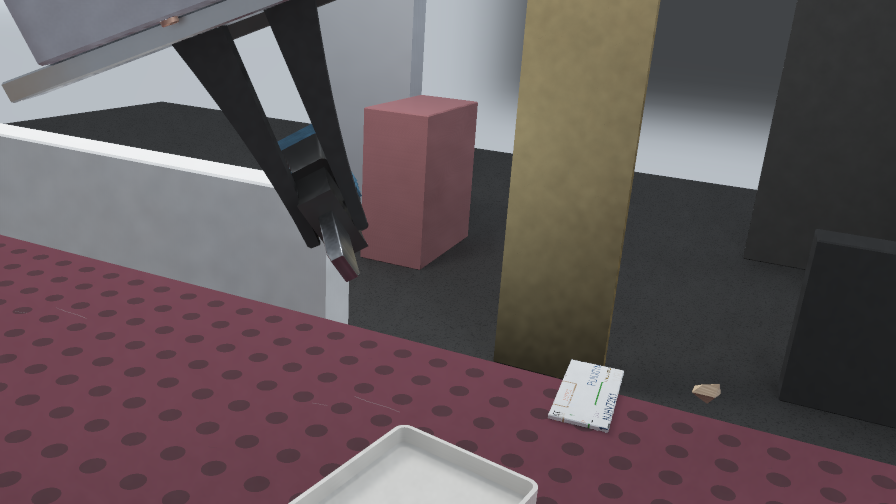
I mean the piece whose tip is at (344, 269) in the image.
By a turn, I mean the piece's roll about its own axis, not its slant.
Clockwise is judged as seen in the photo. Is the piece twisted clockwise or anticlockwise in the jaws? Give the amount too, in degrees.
6.8 deg anticlockwise
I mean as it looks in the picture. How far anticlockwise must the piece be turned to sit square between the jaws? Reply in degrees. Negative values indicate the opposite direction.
-6.8
